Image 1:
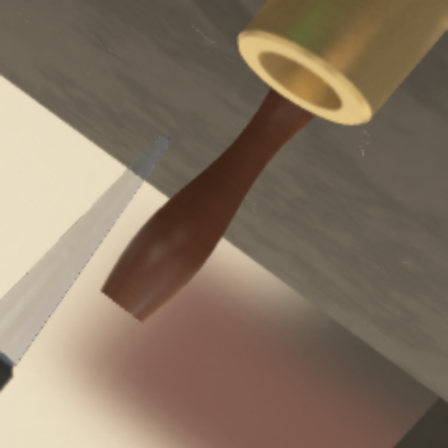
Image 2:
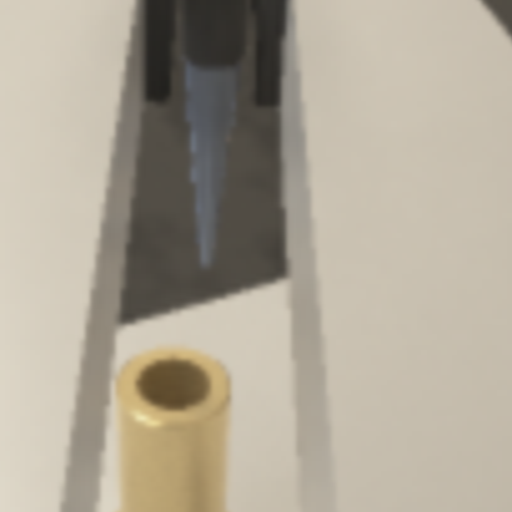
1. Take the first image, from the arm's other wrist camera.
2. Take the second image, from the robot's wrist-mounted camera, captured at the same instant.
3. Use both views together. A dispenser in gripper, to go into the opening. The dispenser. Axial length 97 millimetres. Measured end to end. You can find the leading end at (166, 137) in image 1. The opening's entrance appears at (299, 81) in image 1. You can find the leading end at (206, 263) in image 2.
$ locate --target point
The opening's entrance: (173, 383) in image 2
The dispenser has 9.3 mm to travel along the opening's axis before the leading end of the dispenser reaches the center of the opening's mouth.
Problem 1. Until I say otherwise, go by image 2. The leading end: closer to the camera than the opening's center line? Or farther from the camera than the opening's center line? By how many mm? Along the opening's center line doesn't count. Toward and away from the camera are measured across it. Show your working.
Image 2: leading end at (206, 263), opening at (173, 383)
Image 1: leading end at (166, 137), opening at (299, 81)
Let g be the gap along the axis, d the offset away from image 2's camera, and s the offset to the right in image 2
s ≈ 3.8 mm
In image 2 it looks 15.4 mm out along the axis: 0.7 g + 0.71 d - 0.01 s = 15.4
In image 1 it looks 12.1 mm out along the axis: 0.96 g + 0.27 d - 0.08 s = 12.1
Solving: g = 9.4 mm, d = 12.5 mm
=> 12.5 mm farther

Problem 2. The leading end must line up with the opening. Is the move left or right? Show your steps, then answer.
Leading end at (206, 263), opening at (173, 383)
Gap along the axis ≈ 9.3 mm
Pushed straight in, it lands at (204, 317)
Its miss has a component of 30.0 px right
Scale that way ≈ 7.9 px/mm
Offset = 30.0 / 7.9 = 3.8 mm
=> left
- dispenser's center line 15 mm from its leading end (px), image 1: (79, 244)
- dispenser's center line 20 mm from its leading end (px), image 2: (210, 132)
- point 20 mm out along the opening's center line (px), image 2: (175, 261)
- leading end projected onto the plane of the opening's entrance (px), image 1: (223, 68)

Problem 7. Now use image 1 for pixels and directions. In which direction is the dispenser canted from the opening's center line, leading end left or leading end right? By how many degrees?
0°

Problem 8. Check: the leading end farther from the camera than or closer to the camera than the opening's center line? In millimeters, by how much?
11.3 mm farther

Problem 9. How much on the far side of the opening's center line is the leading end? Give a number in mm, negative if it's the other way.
11.3
